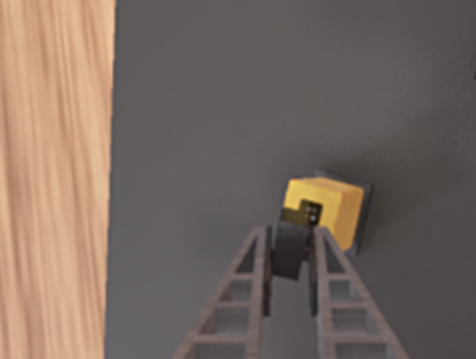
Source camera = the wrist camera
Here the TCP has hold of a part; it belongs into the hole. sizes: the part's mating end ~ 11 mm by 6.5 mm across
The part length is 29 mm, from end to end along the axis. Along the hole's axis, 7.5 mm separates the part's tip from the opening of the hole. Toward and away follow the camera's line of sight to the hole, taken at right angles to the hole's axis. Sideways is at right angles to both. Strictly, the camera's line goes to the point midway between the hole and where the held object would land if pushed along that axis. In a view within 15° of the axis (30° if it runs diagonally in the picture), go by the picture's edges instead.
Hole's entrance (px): [307, 220]
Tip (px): [289, 228]
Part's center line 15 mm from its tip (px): [289, 238]
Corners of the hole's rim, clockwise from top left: [300, 197], [324, 204], [314, 244], [291, 237]
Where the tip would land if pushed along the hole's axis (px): [296, 225]
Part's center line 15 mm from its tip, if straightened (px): [272, 233]
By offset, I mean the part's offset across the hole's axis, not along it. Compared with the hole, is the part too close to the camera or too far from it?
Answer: Too far
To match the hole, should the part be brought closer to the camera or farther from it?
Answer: Closer
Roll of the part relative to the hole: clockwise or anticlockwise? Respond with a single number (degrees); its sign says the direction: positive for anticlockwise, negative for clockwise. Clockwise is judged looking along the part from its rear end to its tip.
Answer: 1
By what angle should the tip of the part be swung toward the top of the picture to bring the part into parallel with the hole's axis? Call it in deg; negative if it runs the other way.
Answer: -10
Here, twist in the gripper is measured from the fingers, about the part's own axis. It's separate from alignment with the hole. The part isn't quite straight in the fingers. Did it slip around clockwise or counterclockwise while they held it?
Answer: It slipped around clockwise, 13 degrees.
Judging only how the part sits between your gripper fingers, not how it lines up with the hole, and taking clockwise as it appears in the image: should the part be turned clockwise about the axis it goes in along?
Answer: No
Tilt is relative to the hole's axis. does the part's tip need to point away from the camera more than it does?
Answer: no
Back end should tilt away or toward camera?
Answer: away
